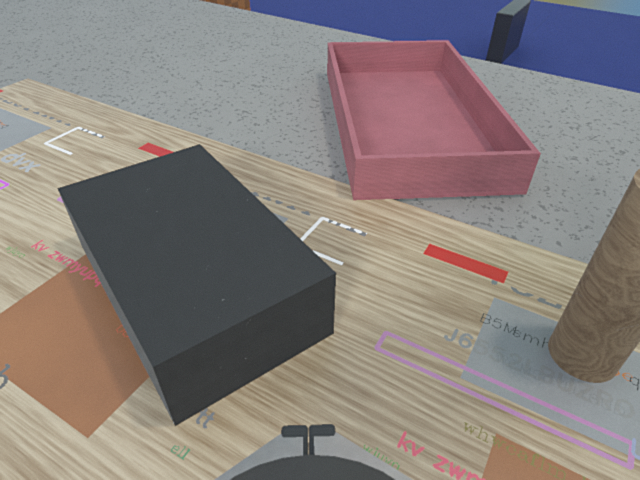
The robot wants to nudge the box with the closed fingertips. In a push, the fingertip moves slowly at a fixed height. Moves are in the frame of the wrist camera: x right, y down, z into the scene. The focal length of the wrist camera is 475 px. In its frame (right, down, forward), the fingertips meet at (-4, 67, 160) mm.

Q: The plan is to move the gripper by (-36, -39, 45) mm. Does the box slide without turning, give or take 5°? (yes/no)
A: yes

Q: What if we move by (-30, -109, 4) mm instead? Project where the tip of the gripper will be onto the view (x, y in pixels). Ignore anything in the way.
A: (222, 118)

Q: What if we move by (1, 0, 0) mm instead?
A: (311, 437)

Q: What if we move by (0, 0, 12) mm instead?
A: (309, 424)

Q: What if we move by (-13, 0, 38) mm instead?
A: (279, 398)
